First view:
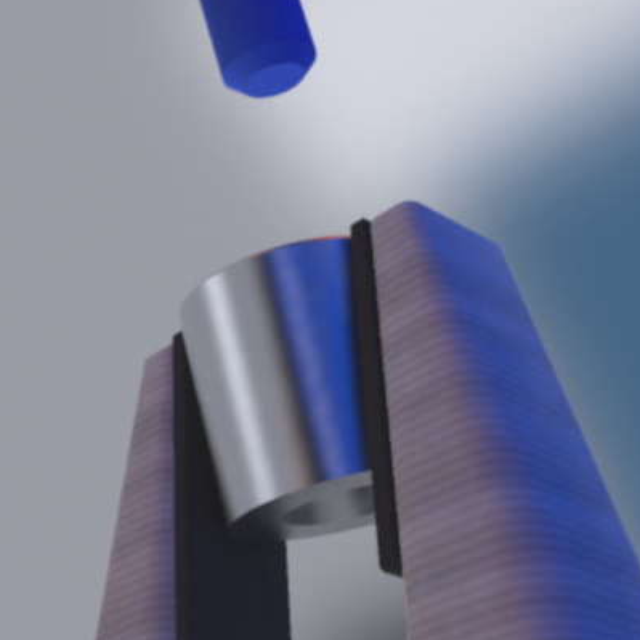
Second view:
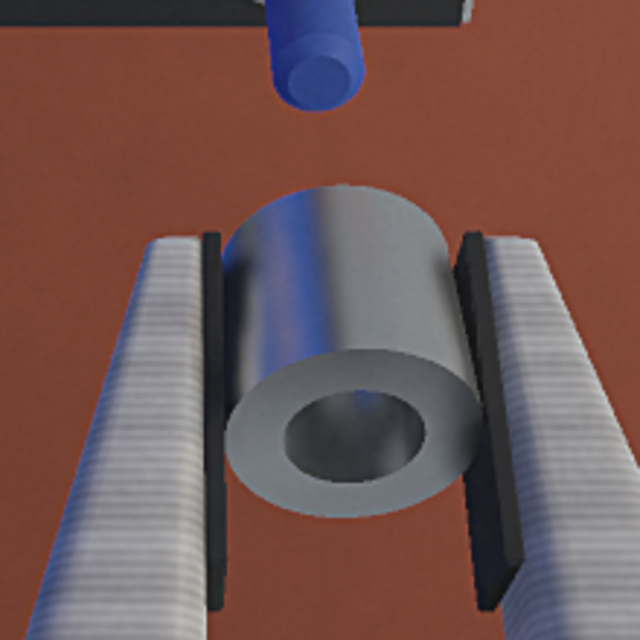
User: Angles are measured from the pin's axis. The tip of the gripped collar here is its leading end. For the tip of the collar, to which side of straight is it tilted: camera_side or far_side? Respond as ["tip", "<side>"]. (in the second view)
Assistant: ["tip", "camera_side"]
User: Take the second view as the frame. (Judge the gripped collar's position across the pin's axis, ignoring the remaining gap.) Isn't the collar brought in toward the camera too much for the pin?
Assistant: No
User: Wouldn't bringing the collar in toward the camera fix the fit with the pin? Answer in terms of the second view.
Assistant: Yes
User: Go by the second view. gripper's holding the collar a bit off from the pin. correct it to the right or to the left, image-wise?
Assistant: to the right
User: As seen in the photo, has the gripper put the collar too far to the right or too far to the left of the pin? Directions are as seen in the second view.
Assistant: It has put it too far to the left.
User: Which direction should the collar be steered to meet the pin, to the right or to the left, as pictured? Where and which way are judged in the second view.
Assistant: It should be steered to the right.
